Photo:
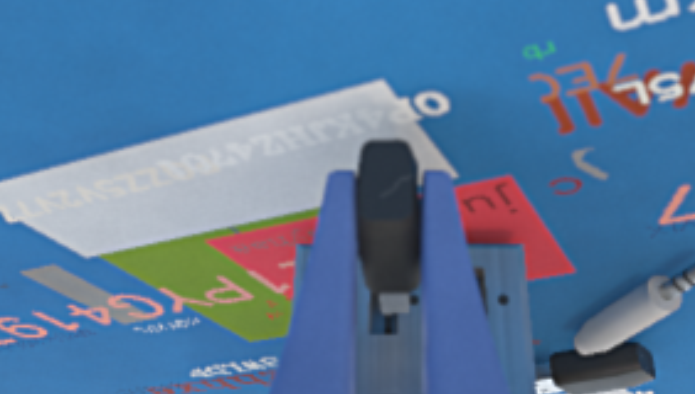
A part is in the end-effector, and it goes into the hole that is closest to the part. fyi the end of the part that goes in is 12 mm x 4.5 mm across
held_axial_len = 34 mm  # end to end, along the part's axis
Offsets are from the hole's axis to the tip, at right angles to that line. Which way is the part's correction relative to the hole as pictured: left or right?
Left

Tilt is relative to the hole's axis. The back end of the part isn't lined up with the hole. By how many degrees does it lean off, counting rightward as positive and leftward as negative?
-2°

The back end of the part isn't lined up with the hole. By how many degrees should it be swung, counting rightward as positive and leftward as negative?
+2°

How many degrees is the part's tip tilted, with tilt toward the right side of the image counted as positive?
2°
